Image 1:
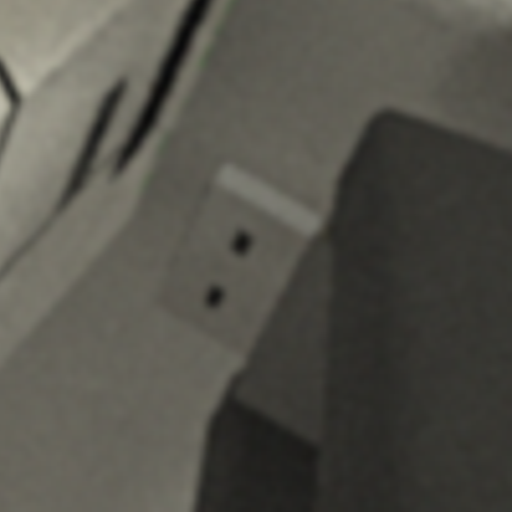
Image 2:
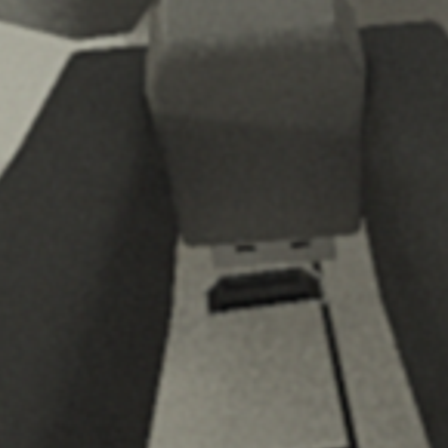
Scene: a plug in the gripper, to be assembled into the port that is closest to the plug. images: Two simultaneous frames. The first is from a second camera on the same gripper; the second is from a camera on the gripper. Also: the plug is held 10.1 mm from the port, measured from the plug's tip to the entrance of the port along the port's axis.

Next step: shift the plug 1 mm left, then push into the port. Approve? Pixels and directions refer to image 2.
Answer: No. Swing the plug's rear end 3 deg right, pivoting on its tip. Twist it 5 deg counterclockwise, as seen from its rear end. Then make that move, and guide it straight in.

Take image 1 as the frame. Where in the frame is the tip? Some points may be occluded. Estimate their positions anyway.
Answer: (192, 228)

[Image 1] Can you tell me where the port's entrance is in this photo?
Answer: (91, 145)

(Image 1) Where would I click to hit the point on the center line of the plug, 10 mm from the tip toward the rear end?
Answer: (301, 293)

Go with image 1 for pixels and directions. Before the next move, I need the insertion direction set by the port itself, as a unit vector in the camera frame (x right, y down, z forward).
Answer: [-0.84, -0.54, -0.03]

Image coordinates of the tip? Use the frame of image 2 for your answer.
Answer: (273, 248)

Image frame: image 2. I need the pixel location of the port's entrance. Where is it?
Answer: (263, 288)

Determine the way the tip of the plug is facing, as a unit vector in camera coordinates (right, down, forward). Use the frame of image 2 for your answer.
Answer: [0.08, 0.71, 0.70]

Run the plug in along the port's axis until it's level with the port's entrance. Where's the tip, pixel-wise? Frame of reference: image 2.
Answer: (274, 290)

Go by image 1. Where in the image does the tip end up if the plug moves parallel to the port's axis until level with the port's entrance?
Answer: (84, 158)
